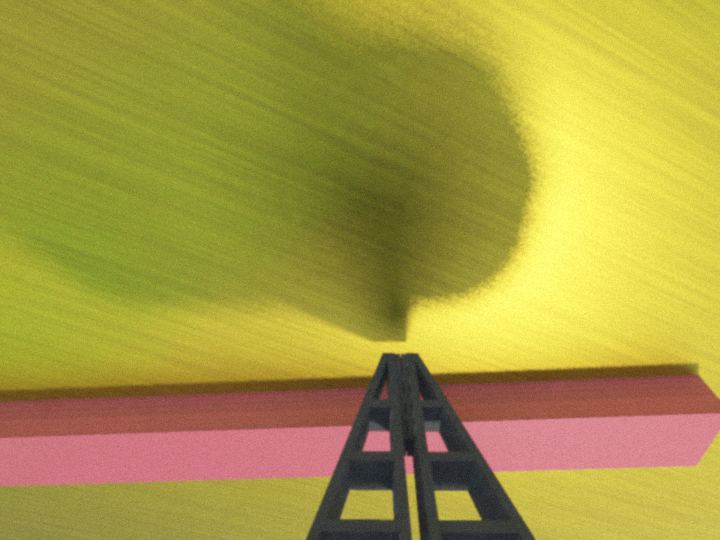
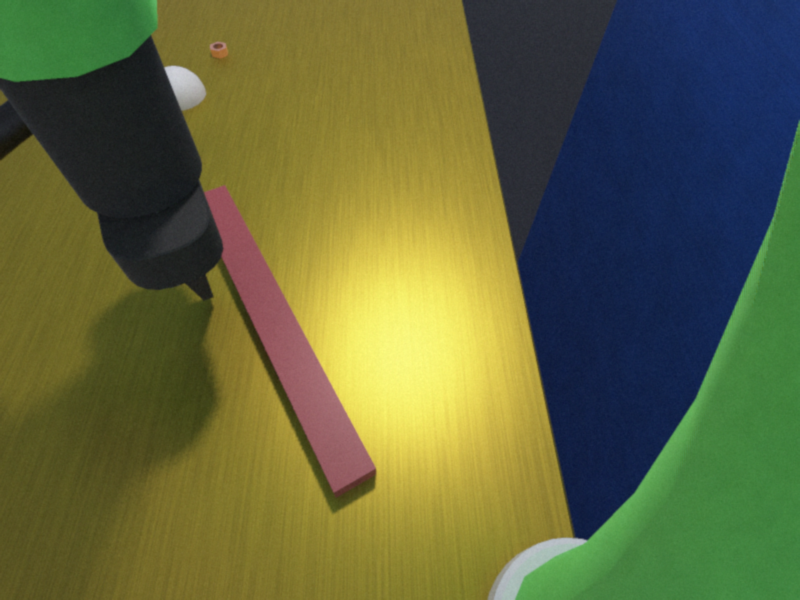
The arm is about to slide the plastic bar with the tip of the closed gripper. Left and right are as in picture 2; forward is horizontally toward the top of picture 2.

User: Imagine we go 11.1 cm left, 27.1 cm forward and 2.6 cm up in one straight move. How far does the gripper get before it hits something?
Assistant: All the way
